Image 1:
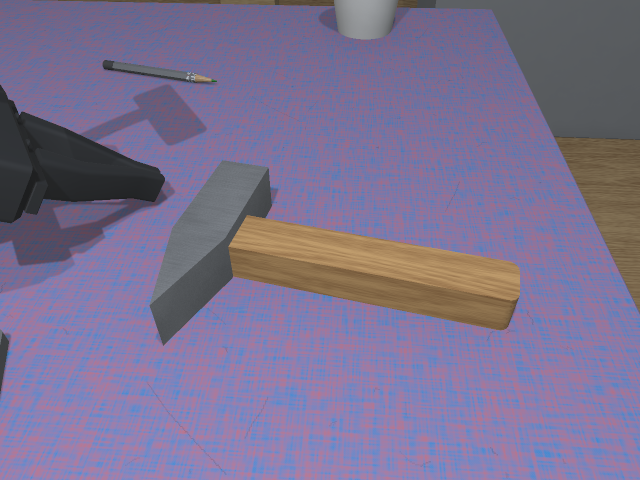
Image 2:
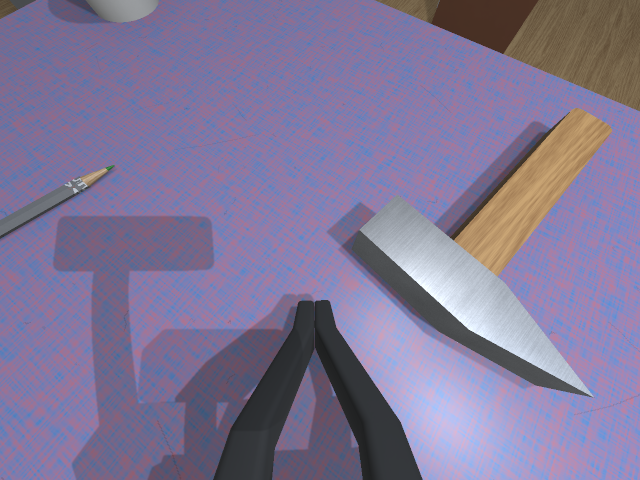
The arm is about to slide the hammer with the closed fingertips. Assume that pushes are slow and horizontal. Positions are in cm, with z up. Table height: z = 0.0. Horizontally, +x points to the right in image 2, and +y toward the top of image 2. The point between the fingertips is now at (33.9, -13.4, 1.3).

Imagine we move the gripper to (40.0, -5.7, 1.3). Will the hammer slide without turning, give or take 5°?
No.

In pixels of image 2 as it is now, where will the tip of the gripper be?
(408, 192)

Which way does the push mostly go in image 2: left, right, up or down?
up

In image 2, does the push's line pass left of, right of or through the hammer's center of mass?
Left of it

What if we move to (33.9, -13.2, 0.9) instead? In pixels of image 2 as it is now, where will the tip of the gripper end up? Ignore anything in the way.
(314, 311)

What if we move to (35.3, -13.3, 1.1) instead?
(339, 312)
